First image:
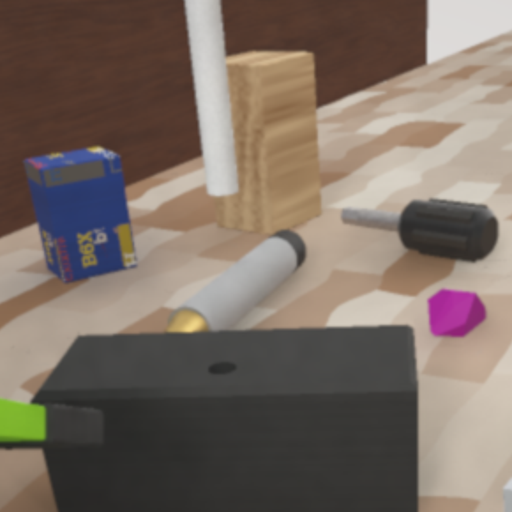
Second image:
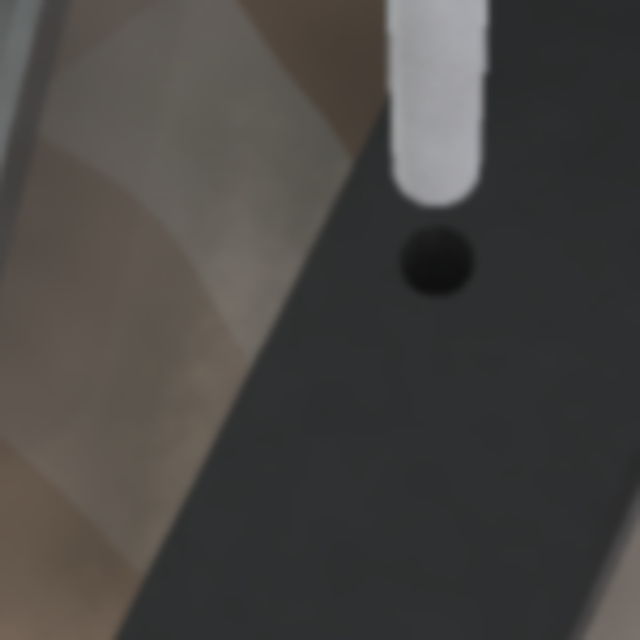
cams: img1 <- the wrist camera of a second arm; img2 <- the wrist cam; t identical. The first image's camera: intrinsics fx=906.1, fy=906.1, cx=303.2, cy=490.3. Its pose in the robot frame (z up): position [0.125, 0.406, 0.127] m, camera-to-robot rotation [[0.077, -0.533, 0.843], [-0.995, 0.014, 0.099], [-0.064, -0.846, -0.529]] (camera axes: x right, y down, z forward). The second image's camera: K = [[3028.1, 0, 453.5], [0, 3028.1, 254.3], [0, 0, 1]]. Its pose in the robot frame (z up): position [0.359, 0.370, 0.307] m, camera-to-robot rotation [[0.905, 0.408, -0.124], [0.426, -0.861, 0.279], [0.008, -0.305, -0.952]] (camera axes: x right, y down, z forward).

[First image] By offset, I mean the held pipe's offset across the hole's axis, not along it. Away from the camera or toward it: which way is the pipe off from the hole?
away
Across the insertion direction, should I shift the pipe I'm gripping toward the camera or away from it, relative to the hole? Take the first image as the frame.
I should shift it toward the camera.
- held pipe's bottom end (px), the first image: [223, 191]
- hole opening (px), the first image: [222, 368]
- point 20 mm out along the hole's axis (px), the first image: [212, 288]
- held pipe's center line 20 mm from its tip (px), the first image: [212, 92]
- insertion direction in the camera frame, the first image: [0.06, 0.85, 0.53]
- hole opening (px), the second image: [436, 261]
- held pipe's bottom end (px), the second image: [436, 165]
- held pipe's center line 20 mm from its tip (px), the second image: [436, 74]
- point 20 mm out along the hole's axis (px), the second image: [437, 191]
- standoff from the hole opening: 41 mm
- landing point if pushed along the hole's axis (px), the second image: [435, 312]
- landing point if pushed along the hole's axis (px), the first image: [241, 364]
